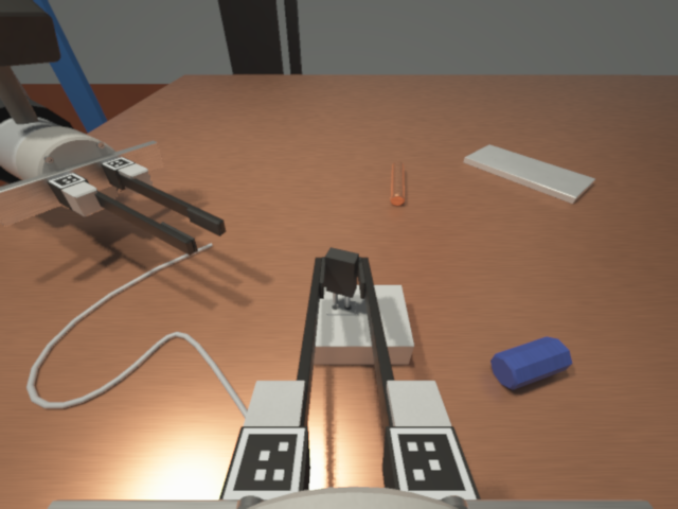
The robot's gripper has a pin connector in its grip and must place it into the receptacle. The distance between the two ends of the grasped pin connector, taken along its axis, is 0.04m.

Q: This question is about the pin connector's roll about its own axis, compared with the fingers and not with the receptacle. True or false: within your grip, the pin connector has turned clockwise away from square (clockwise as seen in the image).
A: True
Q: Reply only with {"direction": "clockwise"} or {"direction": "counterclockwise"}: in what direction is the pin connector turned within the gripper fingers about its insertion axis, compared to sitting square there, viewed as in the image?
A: {"direction": "clockwise"}
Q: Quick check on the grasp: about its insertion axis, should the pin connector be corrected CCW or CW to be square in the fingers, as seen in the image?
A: CCW
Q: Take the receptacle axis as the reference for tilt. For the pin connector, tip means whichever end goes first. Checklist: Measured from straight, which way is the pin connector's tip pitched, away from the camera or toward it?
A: The tip is pitched 3° toward the camera.
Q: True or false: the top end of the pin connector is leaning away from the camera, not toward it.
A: True
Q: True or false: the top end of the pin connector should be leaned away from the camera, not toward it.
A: False
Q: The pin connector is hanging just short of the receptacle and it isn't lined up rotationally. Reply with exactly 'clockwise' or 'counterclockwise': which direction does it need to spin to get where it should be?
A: counterclockwise
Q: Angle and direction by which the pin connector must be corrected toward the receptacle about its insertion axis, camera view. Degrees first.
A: 20° counterclockwise
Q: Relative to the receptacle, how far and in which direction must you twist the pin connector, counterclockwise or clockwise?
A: Twist it 20° counterclockwise.
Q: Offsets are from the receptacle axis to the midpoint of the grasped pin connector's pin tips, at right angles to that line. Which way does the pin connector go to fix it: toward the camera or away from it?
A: Toward the camera, 2.3 mm.
